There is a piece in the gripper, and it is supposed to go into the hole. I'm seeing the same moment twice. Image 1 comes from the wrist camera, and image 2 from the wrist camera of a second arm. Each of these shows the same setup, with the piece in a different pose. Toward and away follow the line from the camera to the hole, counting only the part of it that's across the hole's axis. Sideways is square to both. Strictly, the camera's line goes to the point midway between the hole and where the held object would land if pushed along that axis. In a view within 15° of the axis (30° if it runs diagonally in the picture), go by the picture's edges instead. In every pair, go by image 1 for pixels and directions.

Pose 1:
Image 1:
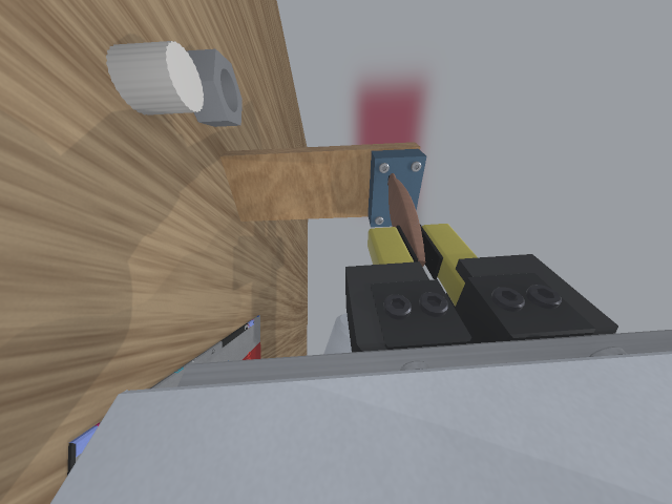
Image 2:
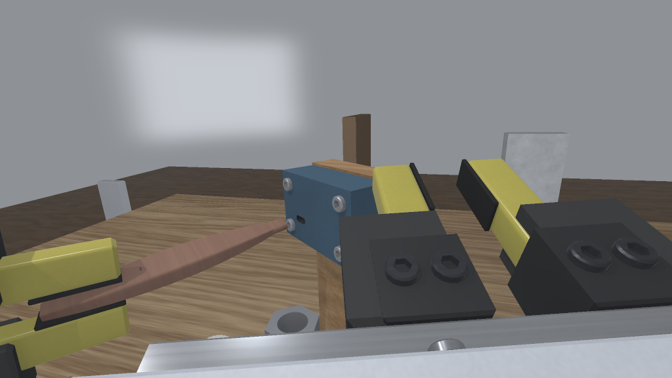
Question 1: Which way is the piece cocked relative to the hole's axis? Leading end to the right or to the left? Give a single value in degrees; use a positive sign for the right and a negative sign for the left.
4

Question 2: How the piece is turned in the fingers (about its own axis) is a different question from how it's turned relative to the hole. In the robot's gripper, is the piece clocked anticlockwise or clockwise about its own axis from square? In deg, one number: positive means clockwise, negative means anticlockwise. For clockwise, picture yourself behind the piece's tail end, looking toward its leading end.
12

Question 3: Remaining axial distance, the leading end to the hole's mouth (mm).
6.3 mm

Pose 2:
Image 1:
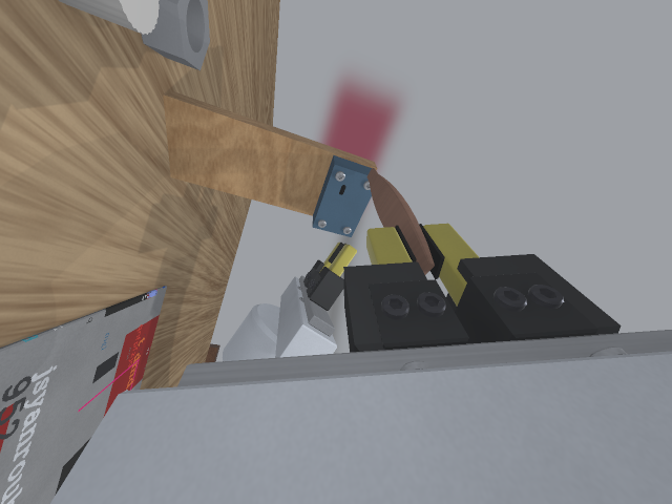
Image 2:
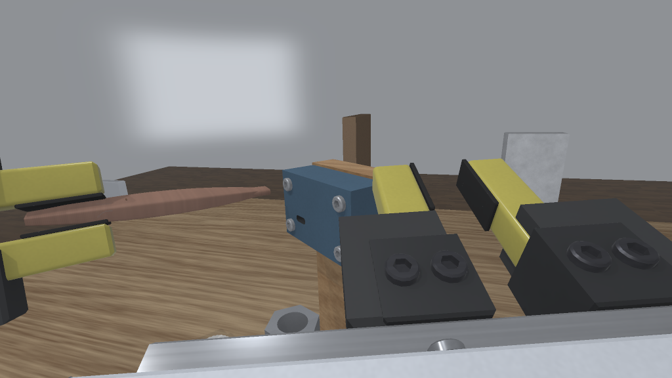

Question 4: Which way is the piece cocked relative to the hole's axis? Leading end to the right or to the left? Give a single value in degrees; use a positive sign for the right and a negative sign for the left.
-4

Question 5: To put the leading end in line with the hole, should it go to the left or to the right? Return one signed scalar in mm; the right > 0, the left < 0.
-18.9

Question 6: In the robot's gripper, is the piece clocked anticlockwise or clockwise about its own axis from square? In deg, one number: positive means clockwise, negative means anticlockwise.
27

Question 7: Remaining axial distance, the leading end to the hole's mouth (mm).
6.2 mm

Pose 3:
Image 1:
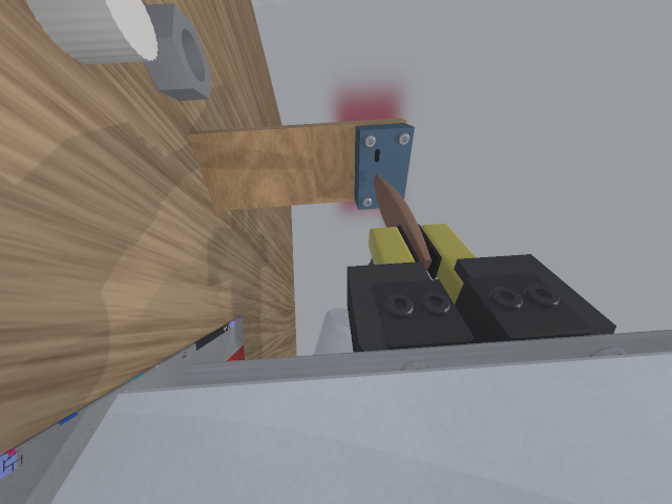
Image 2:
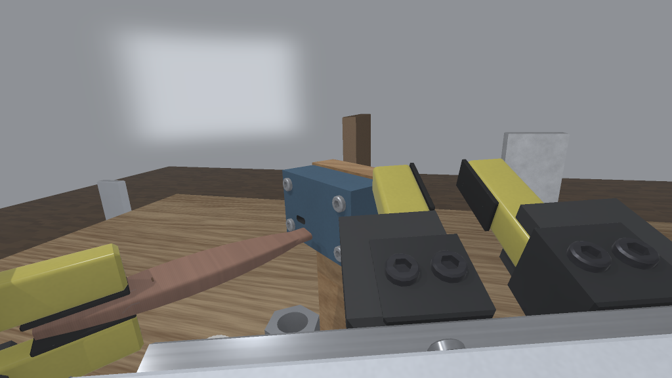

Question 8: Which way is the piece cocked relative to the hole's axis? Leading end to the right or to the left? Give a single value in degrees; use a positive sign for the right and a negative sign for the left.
1

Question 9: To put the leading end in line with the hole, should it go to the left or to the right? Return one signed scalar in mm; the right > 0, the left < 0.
0.3

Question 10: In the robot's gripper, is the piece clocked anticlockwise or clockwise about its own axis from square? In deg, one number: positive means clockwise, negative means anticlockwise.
11

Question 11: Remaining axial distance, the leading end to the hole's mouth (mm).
4.5 mm
